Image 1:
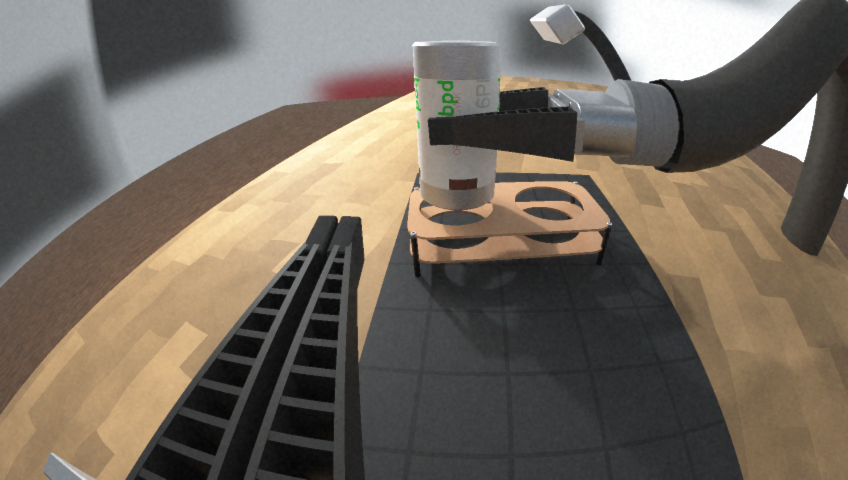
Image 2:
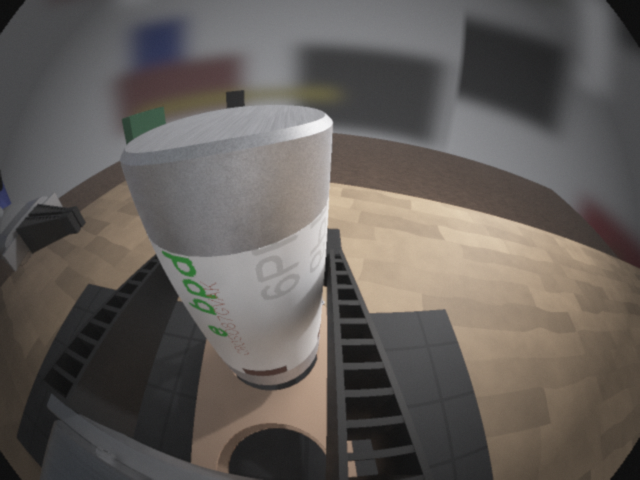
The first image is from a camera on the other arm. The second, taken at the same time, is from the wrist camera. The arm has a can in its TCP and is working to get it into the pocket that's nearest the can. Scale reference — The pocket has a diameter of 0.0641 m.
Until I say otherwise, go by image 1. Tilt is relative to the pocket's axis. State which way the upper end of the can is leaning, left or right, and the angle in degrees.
Right, 2 degrees
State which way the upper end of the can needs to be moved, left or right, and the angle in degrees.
Left, 2 degrees
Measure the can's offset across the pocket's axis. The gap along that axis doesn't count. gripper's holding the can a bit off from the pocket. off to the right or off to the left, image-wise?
to the right
